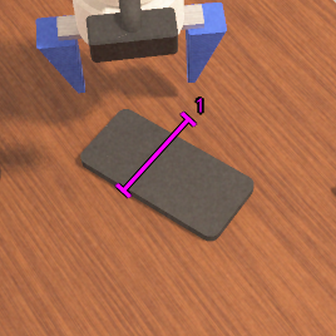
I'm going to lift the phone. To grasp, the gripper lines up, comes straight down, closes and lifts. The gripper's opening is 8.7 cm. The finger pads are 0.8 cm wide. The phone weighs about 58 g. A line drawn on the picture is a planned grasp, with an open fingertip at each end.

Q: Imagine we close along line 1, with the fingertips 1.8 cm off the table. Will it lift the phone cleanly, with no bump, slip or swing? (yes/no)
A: no
